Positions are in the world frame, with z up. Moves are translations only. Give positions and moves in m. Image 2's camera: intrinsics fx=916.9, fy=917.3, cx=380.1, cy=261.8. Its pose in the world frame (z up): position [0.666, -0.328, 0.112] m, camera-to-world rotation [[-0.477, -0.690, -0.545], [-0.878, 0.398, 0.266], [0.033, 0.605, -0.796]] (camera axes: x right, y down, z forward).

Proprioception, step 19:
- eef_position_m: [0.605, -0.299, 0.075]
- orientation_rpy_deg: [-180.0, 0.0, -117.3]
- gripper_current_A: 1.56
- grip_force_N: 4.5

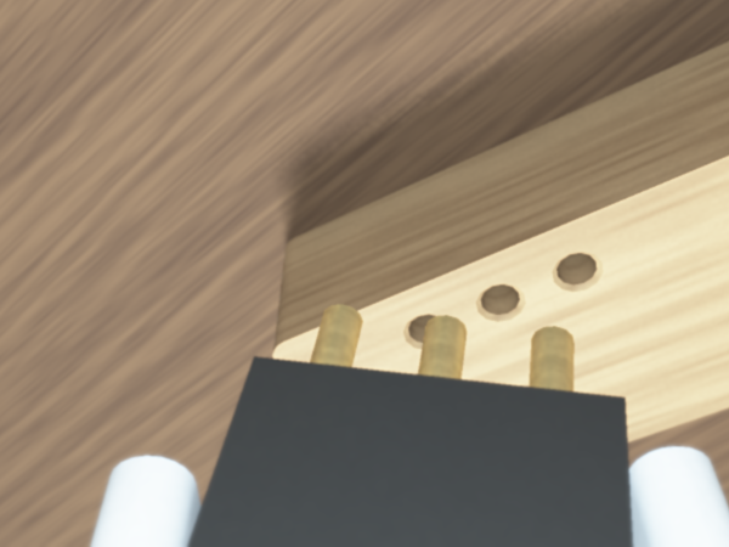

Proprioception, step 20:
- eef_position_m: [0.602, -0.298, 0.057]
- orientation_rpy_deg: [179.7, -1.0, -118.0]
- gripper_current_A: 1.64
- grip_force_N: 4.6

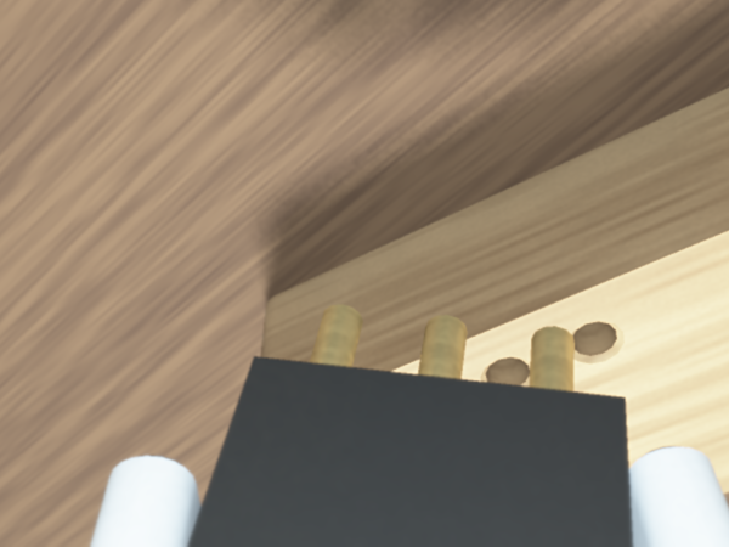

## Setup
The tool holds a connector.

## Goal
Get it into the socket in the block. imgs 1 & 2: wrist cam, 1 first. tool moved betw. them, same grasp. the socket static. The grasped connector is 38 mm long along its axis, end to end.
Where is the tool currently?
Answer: [0.602, -0.298, 0.057]
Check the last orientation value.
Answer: [179.7, -1.0, -118.0]
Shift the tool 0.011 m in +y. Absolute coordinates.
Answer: [0.602, -0.287, 0.057]
